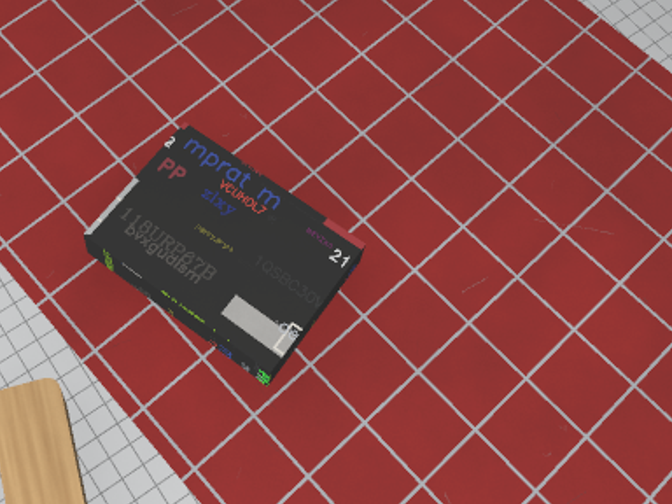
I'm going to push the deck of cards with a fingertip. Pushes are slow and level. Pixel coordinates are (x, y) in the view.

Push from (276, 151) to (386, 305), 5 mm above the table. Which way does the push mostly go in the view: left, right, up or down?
down

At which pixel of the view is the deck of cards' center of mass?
(224, 248)

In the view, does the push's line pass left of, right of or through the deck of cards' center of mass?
Right of it

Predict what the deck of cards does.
It slides, and turns clockwise by about 15° (seen from above).
